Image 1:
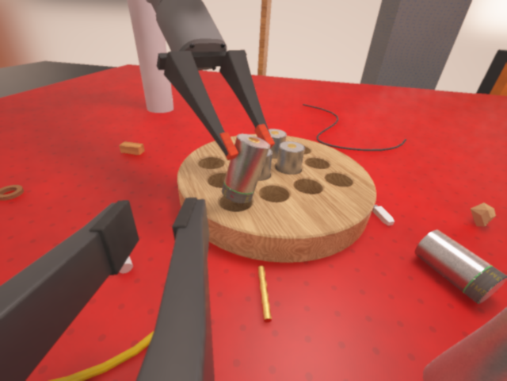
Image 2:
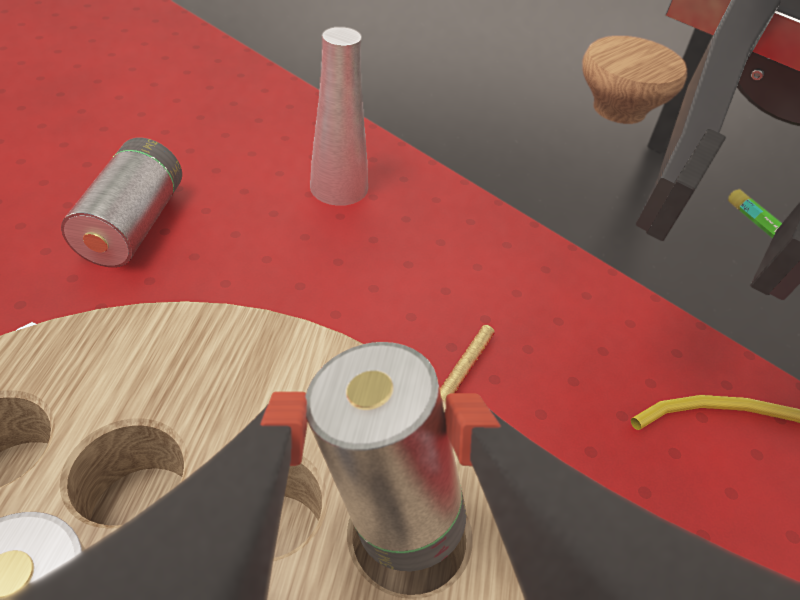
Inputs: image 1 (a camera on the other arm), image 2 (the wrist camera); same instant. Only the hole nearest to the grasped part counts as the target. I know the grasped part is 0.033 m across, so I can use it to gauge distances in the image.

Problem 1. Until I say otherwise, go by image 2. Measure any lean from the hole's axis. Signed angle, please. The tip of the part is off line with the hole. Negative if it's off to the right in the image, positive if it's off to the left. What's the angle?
-15°
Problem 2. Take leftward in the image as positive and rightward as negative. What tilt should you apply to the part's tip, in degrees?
15°
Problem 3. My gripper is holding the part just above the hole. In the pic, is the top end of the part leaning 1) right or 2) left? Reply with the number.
2
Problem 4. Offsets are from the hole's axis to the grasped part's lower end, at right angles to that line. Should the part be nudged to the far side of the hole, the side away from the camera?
No
